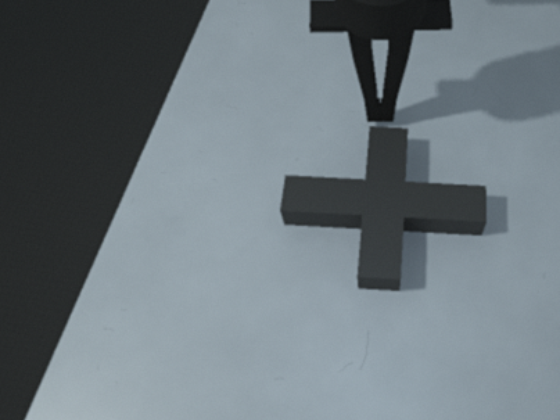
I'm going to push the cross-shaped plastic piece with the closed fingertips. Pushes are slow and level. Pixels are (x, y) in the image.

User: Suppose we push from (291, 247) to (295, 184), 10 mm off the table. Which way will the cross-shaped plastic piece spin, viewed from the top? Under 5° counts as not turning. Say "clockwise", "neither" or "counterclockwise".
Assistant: clockwise
